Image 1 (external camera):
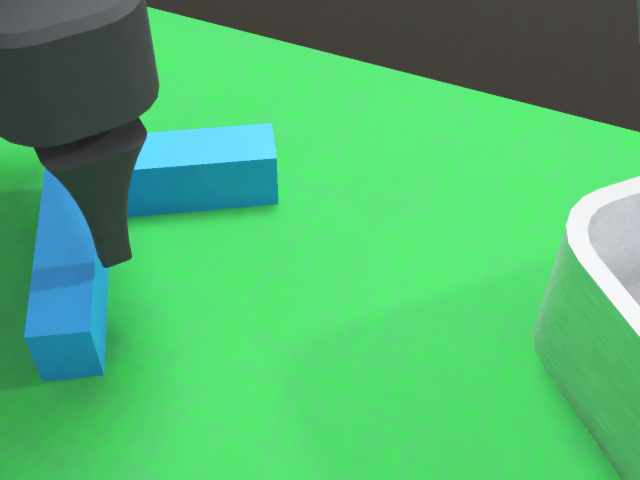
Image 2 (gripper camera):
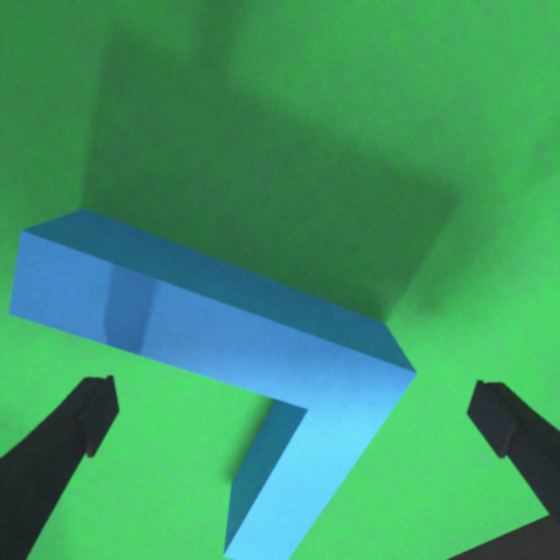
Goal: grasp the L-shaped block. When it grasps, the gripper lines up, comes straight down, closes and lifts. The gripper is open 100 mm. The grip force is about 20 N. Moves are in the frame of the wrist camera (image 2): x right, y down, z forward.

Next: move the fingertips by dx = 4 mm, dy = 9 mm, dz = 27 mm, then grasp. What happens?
It's held firmly, and lifts cleanly.

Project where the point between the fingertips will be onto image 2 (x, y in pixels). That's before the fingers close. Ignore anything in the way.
[305, 394]

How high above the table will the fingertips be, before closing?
16 mm

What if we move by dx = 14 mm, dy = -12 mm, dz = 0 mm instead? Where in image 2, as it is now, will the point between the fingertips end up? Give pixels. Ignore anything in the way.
[348, 351]

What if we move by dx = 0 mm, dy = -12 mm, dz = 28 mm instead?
[293, 334]

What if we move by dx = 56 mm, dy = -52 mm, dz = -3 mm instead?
[501, 209]

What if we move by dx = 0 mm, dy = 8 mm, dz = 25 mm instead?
[294, 391]

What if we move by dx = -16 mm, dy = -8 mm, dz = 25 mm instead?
[250, 347]

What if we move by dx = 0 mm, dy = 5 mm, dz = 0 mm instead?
[298, 414]
